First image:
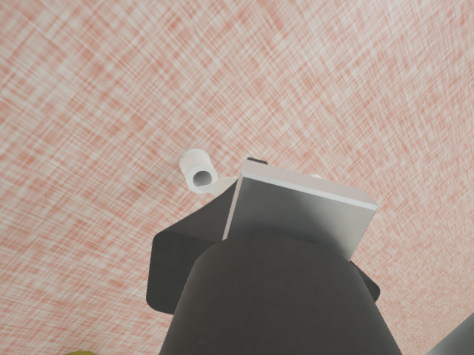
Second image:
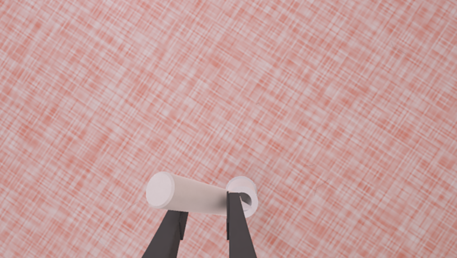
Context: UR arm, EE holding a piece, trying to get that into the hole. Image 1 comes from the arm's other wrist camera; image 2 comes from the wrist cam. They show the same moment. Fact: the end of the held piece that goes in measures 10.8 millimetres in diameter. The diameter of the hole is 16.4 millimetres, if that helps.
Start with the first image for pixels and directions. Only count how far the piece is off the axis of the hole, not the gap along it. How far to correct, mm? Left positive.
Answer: -6.6 mm
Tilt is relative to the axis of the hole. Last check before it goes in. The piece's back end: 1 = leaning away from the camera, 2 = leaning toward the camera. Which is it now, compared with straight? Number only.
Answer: 2
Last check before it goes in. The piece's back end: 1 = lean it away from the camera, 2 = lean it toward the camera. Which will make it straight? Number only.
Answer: 1
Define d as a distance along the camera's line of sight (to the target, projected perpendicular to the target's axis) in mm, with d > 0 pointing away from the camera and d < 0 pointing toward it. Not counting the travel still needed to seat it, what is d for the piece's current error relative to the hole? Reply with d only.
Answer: 4.4
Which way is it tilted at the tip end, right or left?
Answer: left
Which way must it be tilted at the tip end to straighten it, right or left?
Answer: right
